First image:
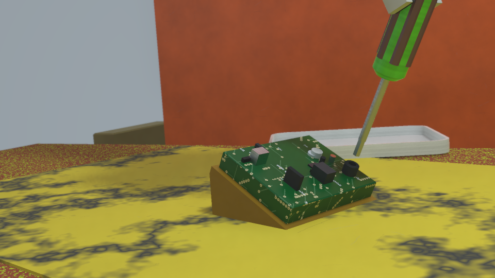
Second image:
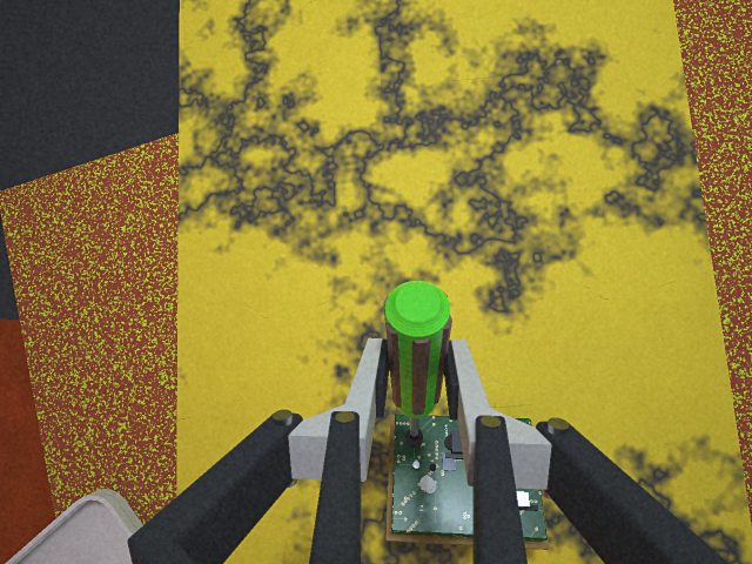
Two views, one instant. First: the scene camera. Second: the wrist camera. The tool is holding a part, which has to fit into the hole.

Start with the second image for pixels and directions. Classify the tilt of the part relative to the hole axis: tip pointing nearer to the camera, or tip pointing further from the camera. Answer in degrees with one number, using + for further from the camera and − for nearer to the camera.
0
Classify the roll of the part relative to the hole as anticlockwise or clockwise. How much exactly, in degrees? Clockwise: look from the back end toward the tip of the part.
Can't tell exactly from this view: probably between 17° clockwise and 14° anticlockwise. A closer look or another angle would help.
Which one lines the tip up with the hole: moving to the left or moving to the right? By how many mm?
0.2 mm right
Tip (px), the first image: [356, 155]
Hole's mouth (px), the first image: [352, 163]
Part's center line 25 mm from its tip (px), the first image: [370, 117]
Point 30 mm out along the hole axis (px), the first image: [370, 118]
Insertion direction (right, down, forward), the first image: [-0.26, 0.86, 0.45]
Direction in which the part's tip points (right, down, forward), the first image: [-0.25, 0.86, 0.45]
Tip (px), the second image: [414, 432]
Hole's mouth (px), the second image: [414, 436]
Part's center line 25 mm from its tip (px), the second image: [414, 417]
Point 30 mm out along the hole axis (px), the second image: [414, 418]
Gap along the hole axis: 6.1 mm
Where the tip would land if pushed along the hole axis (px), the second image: [414, 435]
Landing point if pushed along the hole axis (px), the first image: [352, 163]
